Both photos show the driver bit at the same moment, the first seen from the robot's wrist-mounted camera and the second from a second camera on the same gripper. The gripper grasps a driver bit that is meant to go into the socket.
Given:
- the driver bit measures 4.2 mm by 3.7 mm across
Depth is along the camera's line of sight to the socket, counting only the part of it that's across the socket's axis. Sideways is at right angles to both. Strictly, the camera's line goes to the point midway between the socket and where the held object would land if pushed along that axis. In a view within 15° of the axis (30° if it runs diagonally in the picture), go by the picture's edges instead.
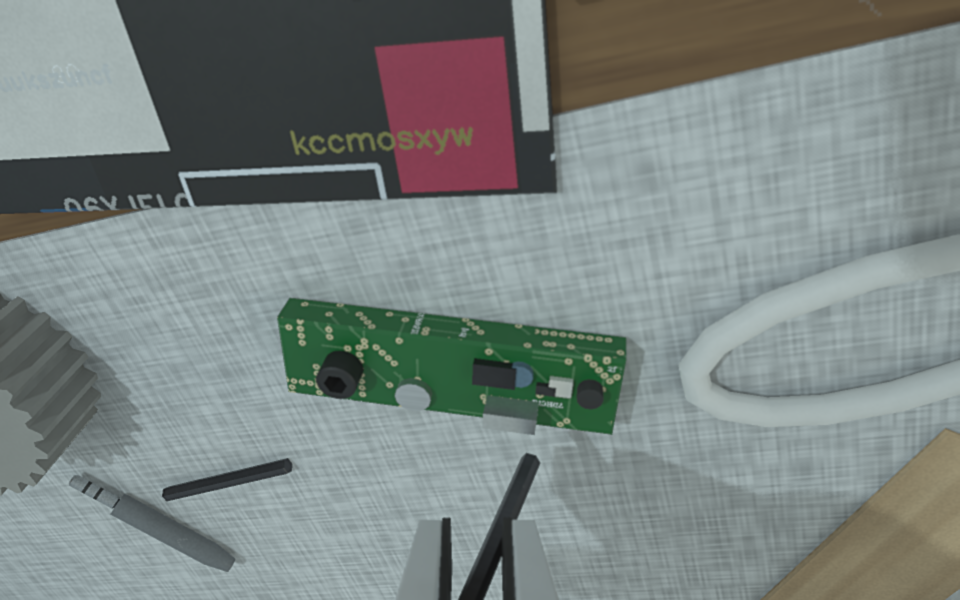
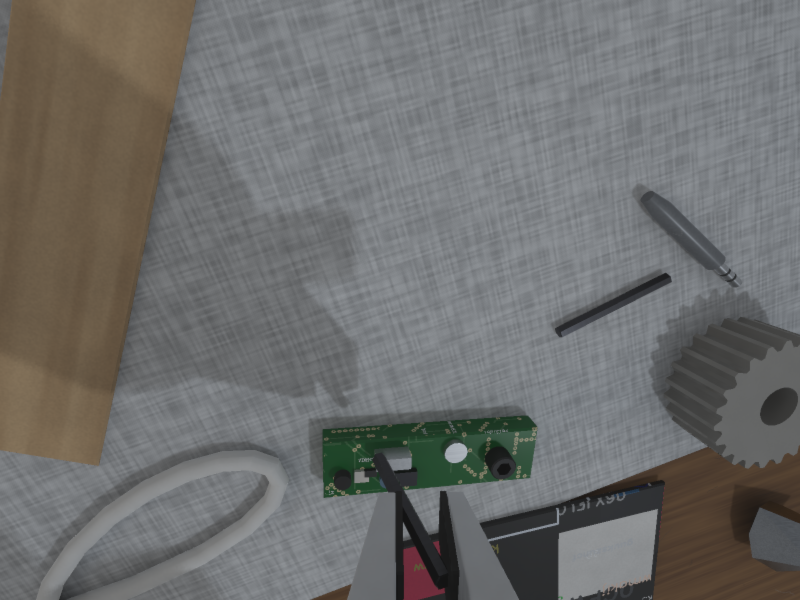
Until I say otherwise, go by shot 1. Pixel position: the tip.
(531, 459)
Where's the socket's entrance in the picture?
(335, 384)
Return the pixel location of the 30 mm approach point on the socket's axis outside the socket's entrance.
(281, 496)
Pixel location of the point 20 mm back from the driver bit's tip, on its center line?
(498, 534)
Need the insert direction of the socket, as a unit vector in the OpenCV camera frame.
[0.15, -0.56, 0.81]
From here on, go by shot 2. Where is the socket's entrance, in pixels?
(504, 469)
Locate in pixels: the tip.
(378, 457)
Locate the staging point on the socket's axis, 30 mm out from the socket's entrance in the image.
(550, 547)
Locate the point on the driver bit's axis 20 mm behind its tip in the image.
(403, 506)
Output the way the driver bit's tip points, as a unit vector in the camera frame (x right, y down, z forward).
[-0.37, -0.27, 0.89]
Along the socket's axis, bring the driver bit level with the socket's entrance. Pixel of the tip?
(377, 451)
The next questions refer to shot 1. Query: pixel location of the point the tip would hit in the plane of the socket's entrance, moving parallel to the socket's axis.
(532, 448)
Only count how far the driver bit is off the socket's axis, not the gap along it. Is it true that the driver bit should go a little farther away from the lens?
No
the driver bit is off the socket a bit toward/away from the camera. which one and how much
away, 1.8 mm
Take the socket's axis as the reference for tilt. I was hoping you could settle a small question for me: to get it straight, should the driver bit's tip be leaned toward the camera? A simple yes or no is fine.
No
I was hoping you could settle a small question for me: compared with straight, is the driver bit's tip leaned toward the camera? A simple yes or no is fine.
Yes
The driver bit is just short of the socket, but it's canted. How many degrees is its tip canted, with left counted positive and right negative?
-11.6°
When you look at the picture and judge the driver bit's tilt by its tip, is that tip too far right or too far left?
The tip is too far right.
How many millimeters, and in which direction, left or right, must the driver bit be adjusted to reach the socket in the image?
43.3 mm, left
